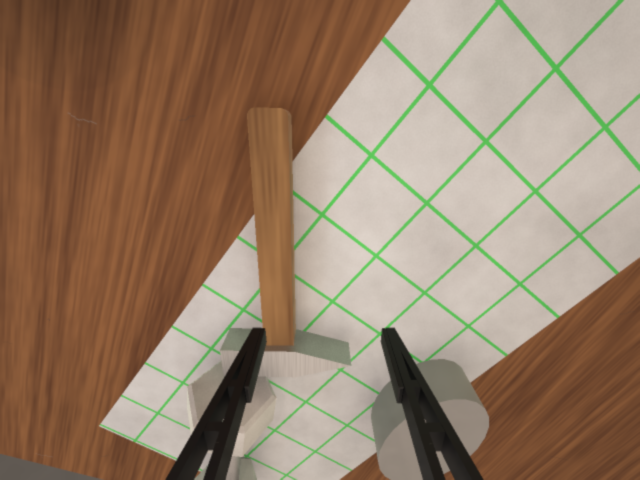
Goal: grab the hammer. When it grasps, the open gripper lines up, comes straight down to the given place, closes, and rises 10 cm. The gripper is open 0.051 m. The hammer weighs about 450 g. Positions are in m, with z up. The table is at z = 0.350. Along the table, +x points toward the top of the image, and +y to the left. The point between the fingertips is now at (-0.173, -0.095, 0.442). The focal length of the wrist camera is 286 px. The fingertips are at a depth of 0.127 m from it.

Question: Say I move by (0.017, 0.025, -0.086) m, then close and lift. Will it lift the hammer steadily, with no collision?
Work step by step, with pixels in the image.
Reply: Open fingertips: (251, 231) and (324, 231)
Their height above the table: 0.006 m
Way in: clear.
The fingers overlap it by 0.013 m from their tips.
Width at the pads: 0.023 m
Once gripped, the pads press on it about 5° from head-on.
Weight: about 450 g
Center of mass: (276, 342), 0.092 m horizontally from the middle of where it's gripped
That's more twist than the pads can resist.
Answer: No.
